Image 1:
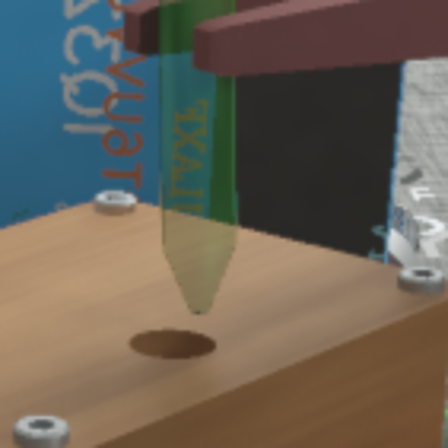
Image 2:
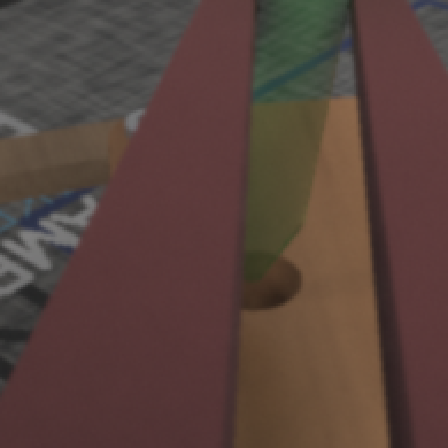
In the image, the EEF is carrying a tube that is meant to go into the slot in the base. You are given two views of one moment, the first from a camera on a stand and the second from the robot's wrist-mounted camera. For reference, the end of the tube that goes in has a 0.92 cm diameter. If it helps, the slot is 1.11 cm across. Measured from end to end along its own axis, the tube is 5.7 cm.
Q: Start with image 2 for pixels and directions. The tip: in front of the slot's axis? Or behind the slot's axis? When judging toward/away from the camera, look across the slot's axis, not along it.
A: in front

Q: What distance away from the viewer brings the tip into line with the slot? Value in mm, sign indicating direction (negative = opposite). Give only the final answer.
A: 4

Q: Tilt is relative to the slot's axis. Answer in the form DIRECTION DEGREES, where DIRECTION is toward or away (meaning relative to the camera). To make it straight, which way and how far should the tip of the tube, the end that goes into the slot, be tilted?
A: toward 4.4

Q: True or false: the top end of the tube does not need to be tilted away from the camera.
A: False
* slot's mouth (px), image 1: (172, 343)
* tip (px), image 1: (199, 312)
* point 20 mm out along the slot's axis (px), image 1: (179, 187)
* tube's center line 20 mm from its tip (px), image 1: (197, 150)
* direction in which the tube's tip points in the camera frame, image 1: [0.05, 0.95, 0.29]
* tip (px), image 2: (250, 275)
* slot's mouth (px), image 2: (253, 279)
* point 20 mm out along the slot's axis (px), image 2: (253, 119)
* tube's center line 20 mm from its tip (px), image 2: (280, 119)
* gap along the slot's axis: 3 mm
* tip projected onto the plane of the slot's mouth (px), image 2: (250, 302)
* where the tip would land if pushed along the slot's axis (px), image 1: (198, 337)
